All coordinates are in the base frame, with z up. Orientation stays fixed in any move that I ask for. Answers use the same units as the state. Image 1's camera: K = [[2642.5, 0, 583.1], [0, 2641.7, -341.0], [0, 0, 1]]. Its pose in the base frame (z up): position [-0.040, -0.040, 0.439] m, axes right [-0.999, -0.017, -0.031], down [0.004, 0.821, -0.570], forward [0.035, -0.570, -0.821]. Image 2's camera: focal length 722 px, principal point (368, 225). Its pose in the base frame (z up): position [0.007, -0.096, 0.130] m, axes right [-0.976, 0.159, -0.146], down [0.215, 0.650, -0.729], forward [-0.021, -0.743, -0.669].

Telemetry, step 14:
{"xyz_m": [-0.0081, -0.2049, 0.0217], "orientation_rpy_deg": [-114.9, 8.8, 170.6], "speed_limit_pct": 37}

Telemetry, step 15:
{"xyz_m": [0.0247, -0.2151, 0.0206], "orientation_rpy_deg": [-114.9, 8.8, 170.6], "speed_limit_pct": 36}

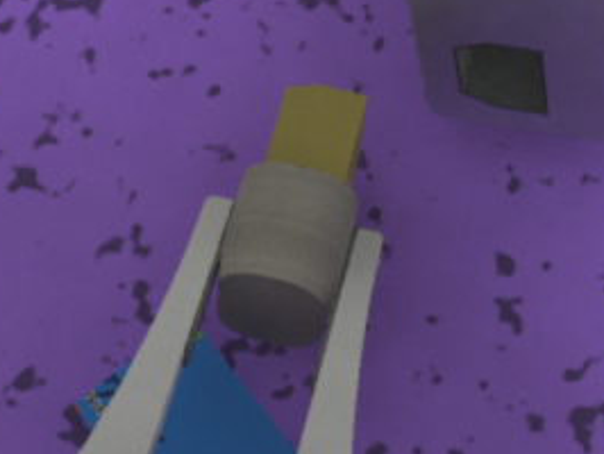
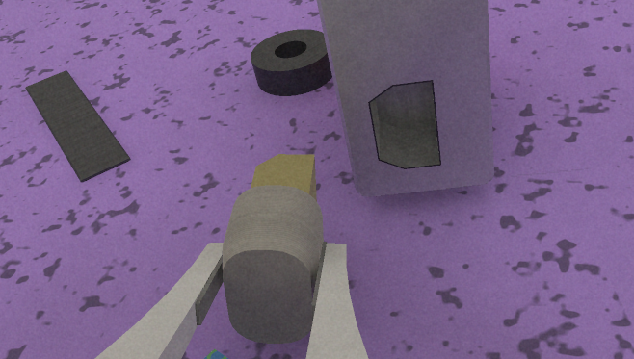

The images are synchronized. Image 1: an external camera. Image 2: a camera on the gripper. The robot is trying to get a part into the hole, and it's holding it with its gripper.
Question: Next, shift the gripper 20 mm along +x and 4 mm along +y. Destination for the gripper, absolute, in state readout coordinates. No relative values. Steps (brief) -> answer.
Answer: Now at [0.0247, -0.2151, 0.0206]
Move by [0.0200, 0.0040, 0.0000]
x: 0.0247 + 0.0200 = 0.0447
y: -0.2151 + 0.0040 = -0.2111
z: 0.0206 + 0.0000 = 0.0206
Answer: [0.0447, -0.2111, 0.0206]
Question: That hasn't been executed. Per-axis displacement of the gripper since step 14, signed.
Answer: [0.0328, -0.0102, -0.0011]
